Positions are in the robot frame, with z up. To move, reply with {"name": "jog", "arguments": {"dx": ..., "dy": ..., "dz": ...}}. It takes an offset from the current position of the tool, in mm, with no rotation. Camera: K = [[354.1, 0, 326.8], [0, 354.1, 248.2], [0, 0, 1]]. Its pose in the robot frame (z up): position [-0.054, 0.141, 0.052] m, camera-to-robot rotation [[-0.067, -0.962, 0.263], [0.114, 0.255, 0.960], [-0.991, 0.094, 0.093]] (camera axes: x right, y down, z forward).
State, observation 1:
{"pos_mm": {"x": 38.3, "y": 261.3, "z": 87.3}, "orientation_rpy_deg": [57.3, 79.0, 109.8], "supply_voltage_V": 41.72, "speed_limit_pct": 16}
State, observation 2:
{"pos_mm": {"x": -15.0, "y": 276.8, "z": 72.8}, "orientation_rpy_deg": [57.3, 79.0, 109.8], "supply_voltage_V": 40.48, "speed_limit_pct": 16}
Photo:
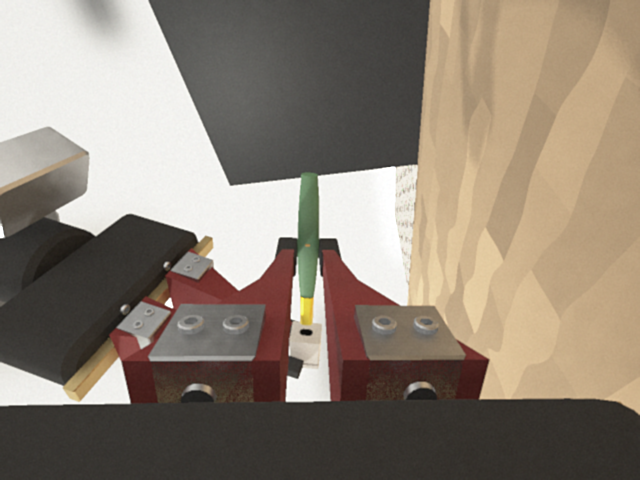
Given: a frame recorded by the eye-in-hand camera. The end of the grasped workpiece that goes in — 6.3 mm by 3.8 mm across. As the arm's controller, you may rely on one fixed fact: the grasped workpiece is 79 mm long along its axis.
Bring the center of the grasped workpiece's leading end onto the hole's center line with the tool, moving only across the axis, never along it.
{"name": "jog", "arguments": {"dx": 0.0, "dy": 0.0, "dz": 0.0}}

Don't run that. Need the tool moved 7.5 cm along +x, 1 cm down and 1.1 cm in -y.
{"name": "jog", "arguments": {"dx": 75.0, "dy": -11.0, "dz": -10.0}}
